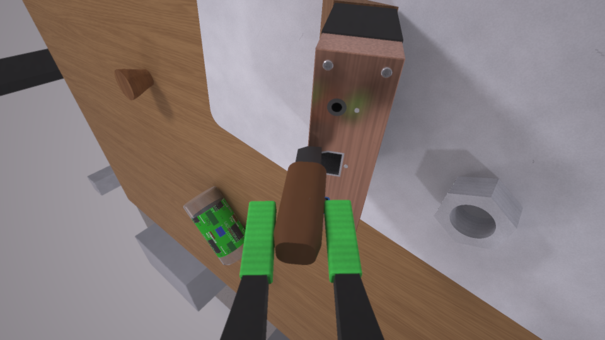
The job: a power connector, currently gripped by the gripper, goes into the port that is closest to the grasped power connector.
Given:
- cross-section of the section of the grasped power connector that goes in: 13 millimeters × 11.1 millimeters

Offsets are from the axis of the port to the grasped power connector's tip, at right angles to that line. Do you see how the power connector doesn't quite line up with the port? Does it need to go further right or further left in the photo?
It needs to go further right.
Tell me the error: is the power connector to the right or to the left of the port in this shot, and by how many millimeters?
To the left, 9.6 millimeters
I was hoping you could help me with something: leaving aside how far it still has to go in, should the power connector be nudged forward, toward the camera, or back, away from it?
back
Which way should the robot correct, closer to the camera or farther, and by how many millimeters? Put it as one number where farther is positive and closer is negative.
+4.5 mm
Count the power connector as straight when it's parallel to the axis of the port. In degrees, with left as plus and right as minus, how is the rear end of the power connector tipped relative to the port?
-4°
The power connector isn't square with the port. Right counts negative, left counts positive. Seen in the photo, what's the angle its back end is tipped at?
-4°
